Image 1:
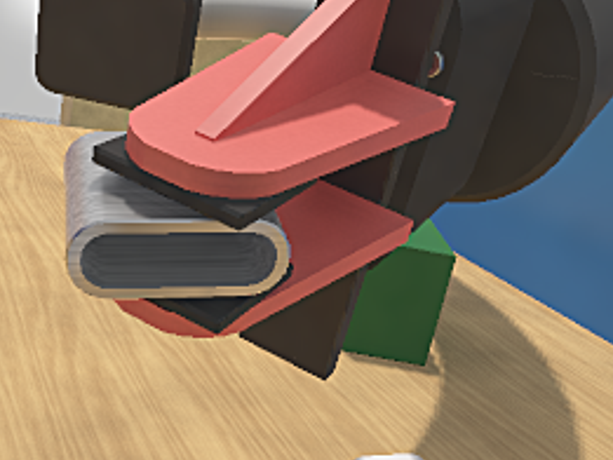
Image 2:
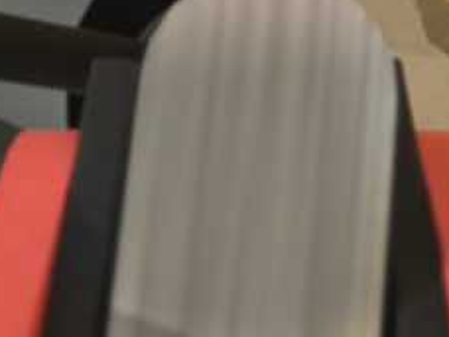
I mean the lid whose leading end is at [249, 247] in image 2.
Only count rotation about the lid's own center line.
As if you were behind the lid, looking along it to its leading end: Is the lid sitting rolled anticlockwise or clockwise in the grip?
clockwise
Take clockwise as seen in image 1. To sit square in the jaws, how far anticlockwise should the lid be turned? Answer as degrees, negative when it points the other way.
-6
